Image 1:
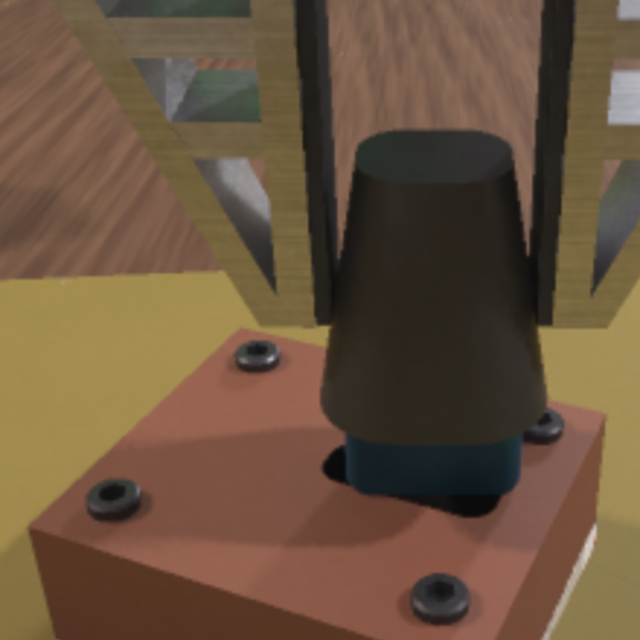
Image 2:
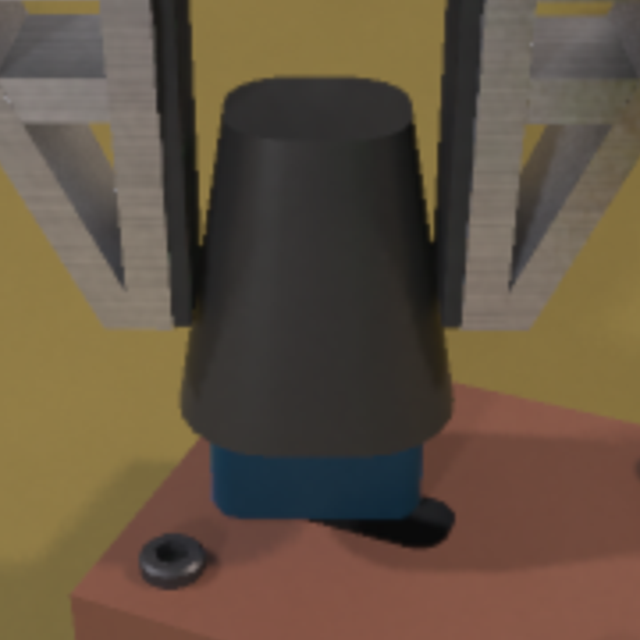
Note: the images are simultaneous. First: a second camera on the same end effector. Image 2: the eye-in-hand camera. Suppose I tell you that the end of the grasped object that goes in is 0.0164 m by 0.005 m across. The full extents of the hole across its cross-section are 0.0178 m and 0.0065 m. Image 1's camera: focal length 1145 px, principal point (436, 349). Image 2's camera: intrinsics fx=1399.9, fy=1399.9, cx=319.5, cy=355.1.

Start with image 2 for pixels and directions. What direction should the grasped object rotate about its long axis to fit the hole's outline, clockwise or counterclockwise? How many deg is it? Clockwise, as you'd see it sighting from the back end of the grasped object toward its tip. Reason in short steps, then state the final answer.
Across its tip, its midline runs from (217, 499) to (415, 499)
Matched to the hole, that would run from (227, 475) to (409, 524)
So it's rolled about 23° counterclockwise
Answer: 23 deg clockwise

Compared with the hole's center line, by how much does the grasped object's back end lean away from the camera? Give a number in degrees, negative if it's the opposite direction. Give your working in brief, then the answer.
If it were straight, the grasped object would be seen about 51° from end-on
It's seen about 51° from end-on
Its back end leans 51 - 51 = 0°
Answer: 0
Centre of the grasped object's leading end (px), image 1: (433, 478)
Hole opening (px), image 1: (411, 478)
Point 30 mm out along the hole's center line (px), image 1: (408, 190)
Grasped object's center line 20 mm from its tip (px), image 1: (434, 296)
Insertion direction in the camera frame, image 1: [0.00, 0.84, 0.54]
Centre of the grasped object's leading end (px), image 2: (316, 499)
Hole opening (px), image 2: (343, 502)
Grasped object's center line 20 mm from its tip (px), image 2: (317, 278)
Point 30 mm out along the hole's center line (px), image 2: (349, 152)
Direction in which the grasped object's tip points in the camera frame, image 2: [0.00, 0.84, 0.54]
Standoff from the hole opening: 0.1 mm
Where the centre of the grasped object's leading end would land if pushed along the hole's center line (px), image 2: (316, 500)
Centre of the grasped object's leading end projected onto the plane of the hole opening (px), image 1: (433, 479)
